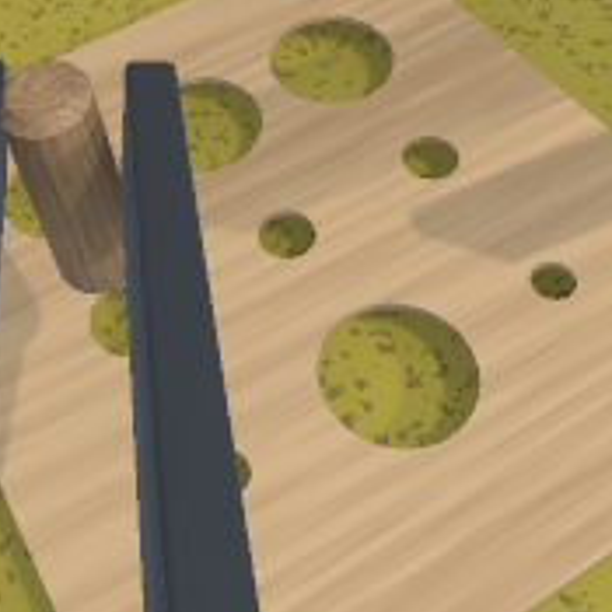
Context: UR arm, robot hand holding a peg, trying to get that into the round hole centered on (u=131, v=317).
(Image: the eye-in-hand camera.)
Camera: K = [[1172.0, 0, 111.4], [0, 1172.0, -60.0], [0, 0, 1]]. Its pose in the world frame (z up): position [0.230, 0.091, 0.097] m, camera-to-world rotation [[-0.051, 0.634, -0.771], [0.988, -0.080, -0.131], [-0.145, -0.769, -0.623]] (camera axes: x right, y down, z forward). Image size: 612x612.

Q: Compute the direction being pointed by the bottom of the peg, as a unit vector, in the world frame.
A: [-0.07, 0.04, -1.00]
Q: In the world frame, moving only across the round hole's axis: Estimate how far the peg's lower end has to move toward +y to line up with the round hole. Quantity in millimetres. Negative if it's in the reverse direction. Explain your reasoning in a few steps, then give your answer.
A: Move to the right ≈ 2.4 mm, along [-0.25, 0.97, 0.00]
Move further from the camera ≈ 13.3 mm, along [-0.97, -0.25, 0.00]
y: 2.4 × 0.97 + 13.3 × -0.25 = -1.0 mm
Answer: -1.0
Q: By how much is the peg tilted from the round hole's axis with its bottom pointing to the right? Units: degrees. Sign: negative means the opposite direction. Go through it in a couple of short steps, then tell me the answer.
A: Bottom at (101, 261)
30 mm back along its center line: (55, 132)
If it were straight, that would be at (66, 119)
The difference has a component of 13.1 px to the left
At about 7.94 px/mm, that's 13.1 / 7.94 = 1.6 mm
Its back end leans asin(1.6 / 30) = 3° that way, so its bottom points to the right
Answer: 3
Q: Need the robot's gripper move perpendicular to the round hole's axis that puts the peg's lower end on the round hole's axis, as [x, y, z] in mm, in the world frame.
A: [-13.5, -1.0, 0.0]
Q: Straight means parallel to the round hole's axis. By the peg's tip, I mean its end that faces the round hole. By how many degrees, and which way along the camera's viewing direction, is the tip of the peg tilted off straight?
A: 3° away from the camera
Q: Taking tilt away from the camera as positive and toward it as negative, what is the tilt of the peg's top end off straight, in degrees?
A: -3°
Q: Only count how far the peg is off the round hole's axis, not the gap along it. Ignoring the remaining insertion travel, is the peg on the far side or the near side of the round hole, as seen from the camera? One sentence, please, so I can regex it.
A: It is on the near side.
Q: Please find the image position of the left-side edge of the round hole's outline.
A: (89, 328)
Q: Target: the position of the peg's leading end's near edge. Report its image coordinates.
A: (108, 288)
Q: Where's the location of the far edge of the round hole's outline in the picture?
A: (122, 281)
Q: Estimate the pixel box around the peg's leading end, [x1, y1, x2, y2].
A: [71, 234, 132, 289]
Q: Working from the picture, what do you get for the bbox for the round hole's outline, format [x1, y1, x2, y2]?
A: [88, 280, 173, 356]
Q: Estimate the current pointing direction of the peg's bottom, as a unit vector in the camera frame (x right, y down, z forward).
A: [0.19, 0.72, 0.67]
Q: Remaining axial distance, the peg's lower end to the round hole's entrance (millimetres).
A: 34.9 mm
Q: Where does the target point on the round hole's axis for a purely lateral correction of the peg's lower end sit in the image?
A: (100, 186)
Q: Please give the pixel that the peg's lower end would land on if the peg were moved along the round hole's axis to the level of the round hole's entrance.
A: (134, 390)
